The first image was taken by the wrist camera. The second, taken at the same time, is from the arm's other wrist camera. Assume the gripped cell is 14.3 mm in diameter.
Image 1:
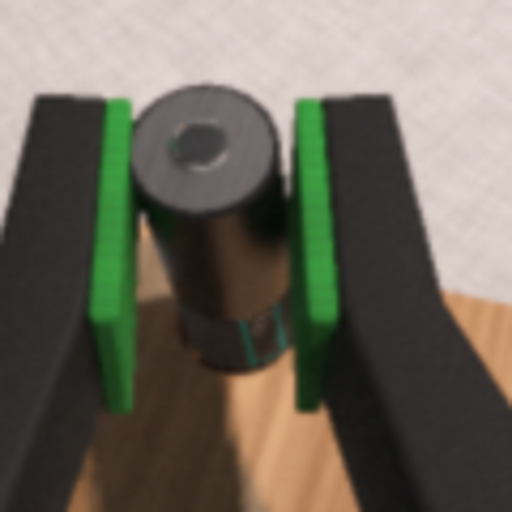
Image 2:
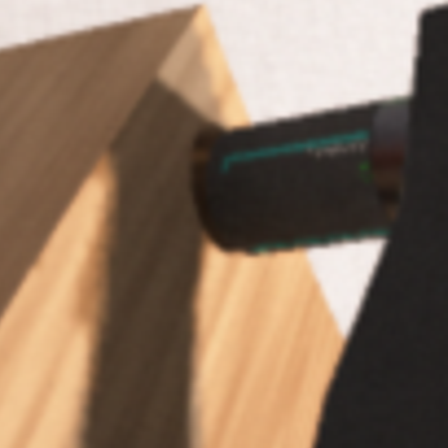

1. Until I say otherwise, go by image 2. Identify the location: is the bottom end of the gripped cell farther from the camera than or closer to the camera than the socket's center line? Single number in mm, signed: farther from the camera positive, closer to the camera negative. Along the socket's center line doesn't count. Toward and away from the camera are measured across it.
0.4
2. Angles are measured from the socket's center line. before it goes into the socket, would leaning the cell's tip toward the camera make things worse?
no
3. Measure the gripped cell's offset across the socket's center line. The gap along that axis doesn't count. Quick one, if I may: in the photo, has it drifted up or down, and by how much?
Down, 0.8 mm
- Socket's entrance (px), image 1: (235, 325)
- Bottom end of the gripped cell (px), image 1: (243, 319)
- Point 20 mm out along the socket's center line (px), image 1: (248, 251)
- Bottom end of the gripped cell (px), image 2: (243, 191)
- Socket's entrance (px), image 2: (221, 187)
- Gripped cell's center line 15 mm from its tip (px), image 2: (359, 173)
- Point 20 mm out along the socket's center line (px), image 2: (392, 160)
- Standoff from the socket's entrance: 2.3 mm
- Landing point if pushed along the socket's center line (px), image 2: (224, 194)
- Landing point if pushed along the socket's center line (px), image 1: (242, 327)
